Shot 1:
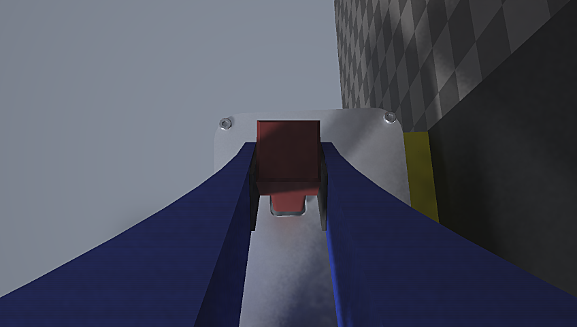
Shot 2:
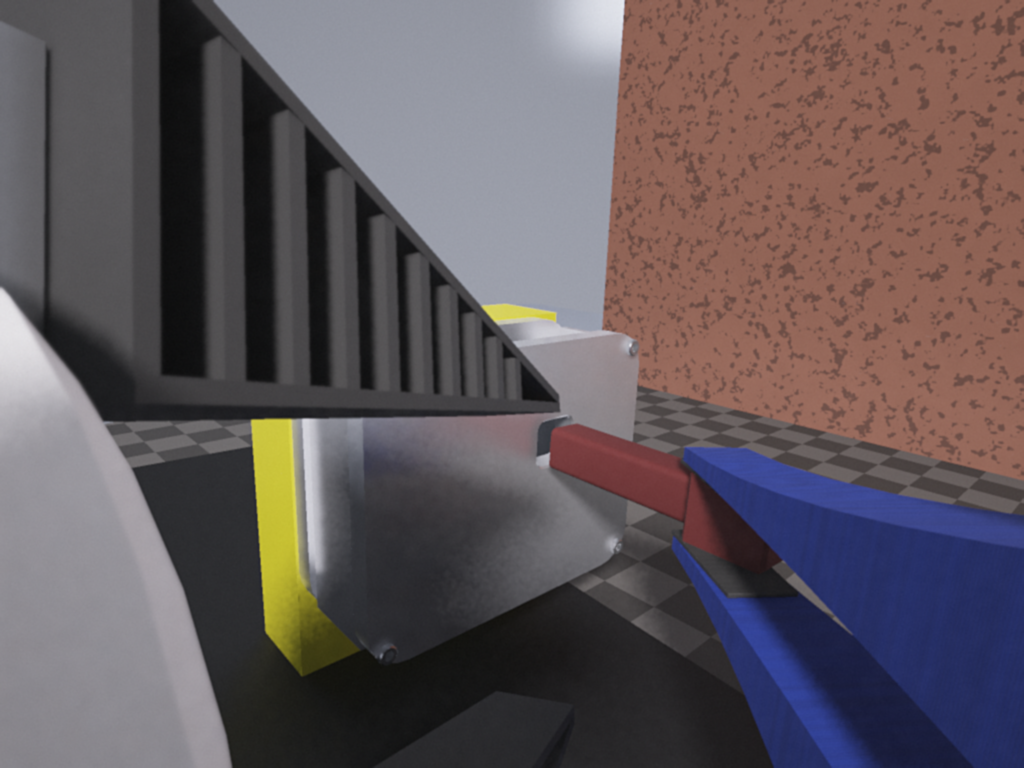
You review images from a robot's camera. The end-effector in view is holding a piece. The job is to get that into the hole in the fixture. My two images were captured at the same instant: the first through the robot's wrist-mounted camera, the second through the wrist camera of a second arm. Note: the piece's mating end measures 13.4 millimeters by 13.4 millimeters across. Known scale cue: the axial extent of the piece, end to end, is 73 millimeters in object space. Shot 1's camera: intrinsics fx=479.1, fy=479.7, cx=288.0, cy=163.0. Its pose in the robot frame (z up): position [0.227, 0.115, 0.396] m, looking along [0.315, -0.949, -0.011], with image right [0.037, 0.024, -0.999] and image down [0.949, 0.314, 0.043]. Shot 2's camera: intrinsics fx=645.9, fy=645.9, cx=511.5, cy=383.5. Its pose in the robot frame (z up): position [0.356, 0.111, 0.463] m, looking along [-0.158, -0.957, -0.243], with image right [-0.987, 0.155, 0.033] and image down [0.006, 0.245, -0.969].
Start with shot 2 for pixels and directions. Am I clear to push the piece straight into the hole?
Not yet. Roll the piece 3° anticlockwise, as seen from its tail end. Then slide it straight in.
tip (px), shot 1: (288, 196)
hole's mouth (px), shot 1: (288, 198)
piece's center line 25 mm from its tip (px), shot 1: (288, 184)
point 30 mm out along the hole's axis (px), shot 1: (288, 184)
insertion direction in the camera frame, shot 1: [0.00, 0.25, 0.97]
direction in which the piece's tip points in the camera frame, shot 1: [0.00, 0.25, 0.97]
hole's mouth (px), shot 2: (555, 441)
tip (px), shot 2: (564, 445)
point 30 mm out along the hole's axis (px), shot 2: (628, 469)
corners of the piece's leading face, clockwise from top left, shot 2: (551, 428), (580, 422), (577, 461), (548, 469)
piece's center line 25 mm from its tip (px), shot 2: (626, 468)
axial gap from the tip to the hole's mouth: 4 mm
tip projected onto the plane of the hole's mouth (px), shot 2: (555, 441)
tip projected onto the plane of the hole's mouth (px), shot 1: (288, 198)
